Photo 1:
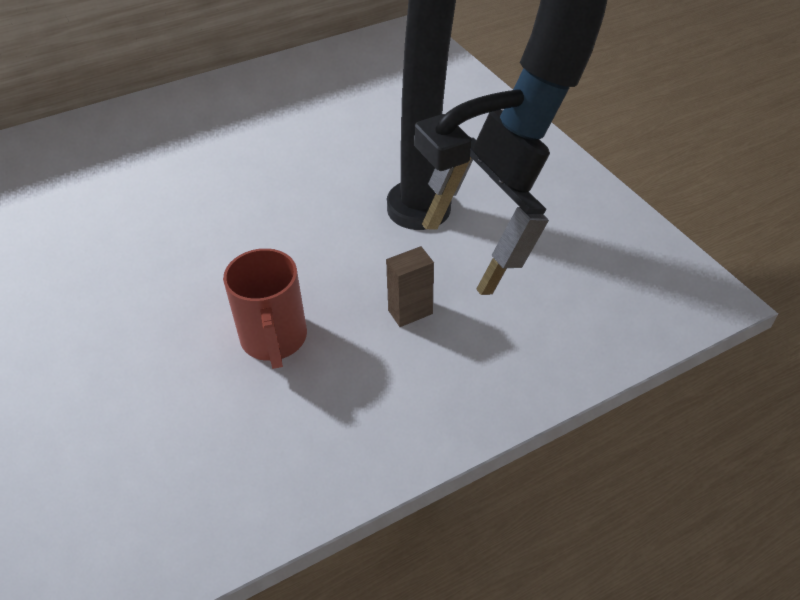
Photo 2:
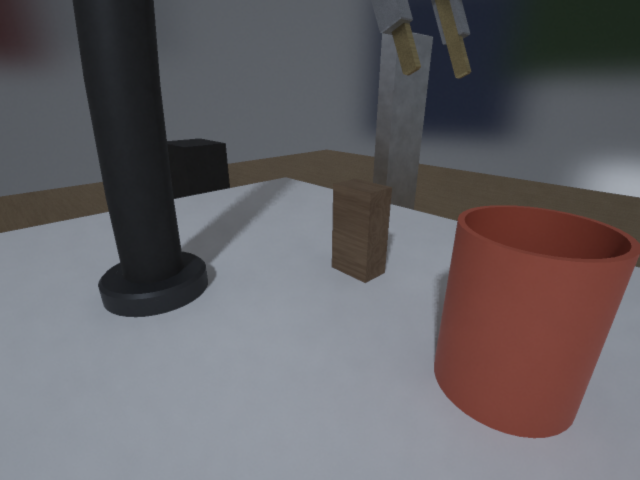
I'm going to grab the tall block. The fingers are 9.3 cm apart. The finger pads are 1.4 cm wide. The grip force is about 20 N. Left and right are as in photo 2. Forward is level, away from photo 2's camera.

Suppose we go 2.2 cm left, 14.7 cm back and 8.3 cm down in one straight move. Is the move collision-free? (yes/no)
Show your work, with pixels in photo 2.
Path of the gripper's tip: (440, 74) to (459, 192)
Height above the table: 18.7 cm to 10.4 cm
Nothing is in the way.
Answer: yes
